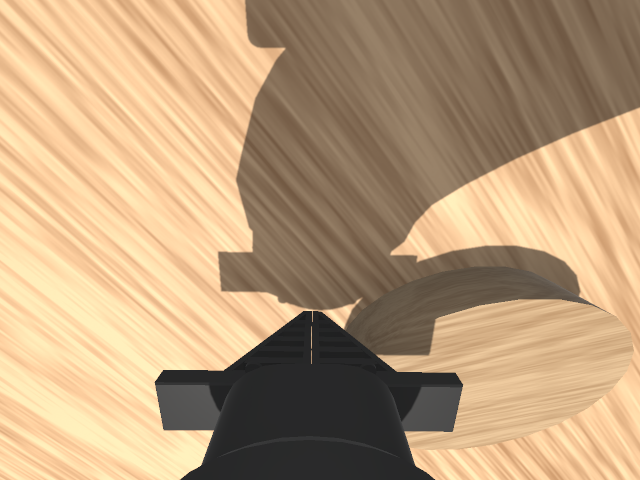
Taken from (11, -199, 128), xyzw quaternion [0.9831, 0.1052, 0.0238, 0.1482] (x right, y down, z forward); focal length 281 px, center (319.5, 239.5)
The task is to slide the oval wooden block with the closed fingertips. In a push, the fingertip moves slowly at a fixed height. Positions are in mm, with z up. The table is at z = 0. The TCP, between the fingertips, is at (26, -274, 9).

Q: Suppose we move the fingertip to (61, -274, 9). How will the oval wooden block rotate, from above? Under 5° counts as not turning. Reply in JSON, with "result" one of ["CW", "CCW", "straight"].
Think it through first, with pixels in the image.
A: The push goes from (312, 317) to (381, 330).
In the image, it goes mostly right.
The center of mass is at (466, 355). Projected to the push's height, it's at (459, 345).
The push's line passes through the center of mass.
Pushing right, through the center of mass, slides it with almost no turn.
Answer: {"result": "straight"}

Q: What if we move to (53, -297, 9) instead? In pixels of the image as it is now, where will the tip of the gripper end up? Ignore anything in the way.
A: (354, 364)
